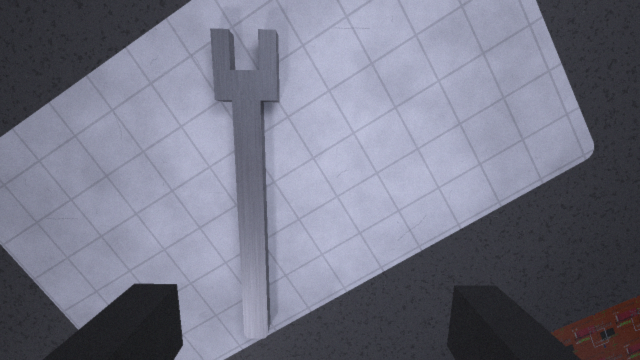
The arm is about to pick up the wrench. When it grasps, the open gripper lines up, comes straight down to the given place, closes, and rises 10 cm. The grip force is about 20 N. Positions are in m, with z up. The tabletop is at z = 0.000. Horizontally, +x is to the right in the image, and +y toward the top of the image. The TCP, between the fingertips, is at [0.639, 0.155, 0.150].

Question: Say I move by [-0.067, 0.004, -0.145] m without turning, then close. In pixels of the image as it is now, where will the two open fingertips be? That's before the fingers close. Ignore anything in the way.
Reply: [191, 193] and [291, 194]

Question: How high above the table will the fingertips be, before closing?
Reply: 0.005 m

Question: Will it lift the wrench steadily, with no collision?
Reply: Yes.
